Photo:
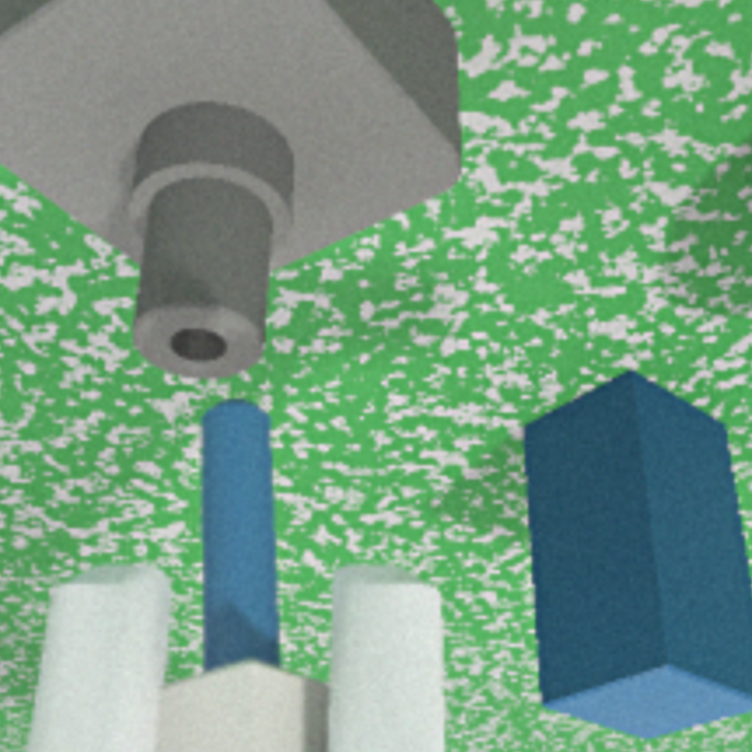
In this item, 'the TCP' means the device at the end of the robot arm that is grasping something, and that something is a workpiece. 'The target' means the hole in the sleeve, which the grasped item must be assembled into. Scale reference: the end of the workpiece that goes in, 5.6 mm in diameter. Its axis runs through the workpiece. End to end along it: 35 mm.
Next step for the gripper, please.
Swing the workpiece's rear end 5° to the left and 3° toward the viewer, pivoting on its tip. Shift the workpiece 4 mm to the left and 18 mm away from the viewer. Then guide it straight in.
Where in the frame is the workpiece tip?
[235, 409]
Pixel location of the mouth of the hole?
[198, 345]
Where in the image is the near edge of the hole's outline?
[199, 328]
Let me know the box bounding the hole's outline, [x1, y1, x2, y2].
[169, 328, 227, 361]
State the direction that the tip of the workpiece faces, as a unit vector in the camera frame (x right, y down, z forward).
[-0.08, -0.89, 0.44]
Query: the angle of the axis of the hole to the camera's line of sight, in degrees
55
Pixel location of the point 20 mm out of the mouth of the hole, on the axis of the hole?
[180, 523]
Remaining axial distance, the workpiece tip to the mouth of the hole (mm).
18 mm
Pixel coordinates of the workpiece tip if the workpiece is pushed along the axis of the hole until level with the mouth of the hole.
[248, 232]
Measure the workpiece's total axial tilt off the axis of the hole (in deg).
6
